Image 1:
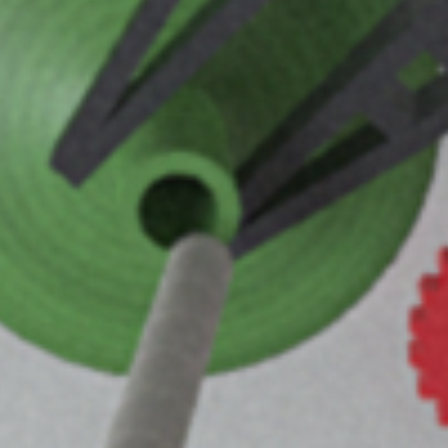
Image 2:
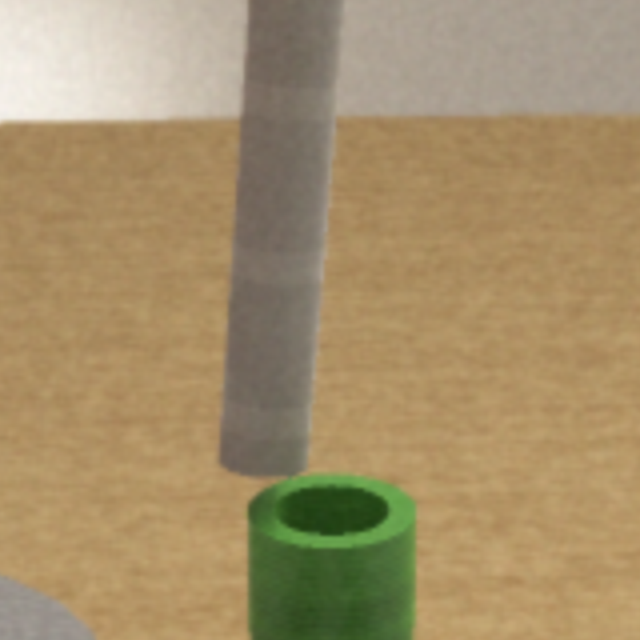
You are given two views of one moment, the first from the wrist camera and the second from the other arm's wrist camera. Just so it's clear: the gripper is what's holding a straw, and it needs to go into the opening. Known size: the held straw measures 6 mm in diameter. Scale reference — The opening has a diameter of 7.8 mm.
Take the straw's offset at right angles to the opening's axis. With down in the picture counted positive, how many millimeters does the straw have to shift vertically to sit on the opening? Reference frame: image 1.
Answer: -4.5 mm

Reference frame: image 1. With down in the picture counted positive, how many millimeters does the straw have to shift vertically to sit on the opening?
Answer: -4.5 mm

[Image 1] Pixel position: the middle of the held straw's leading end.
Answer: (200, 266)

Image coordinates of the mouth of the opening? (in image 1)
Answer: (178, 212)

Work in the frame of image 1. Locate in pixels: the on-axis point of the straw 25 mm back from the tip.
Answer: (176, 345)

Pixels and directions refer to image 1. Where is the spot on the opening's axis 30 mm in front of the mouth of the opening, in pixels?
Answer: (187, 300)

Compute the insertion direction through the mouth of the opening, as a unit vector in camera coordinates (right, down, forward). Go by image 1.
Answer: [0.03, -0.36, 0.93]

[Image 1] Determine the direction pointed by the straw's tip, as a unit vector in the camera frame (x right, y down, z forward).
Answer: [0.14, -0.36, 0.92]

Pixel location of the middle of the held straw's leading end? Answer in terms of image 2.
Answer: (263, 462)

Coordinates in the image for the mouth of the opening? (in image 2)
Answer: (331, 509)

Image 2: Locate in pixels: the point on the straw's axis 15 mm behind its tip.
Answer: (279, 245)

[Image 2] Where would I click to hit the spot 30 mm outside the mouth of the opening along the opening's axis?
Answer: (331, 69)

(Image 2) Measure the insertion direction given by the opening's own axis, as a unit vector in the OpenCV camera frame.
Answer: [0.00, 0.88, 0.47]

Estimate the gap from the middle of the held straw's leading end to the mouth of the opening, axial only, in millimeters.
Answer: 2.5

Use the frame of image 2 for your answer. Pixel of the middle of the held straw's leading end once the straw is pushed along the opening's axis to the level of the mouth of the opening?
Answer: (263, 497)

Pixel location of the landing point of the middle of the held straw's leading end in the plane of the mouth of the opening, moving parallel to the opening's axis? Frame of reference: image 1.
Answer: (199, 259)
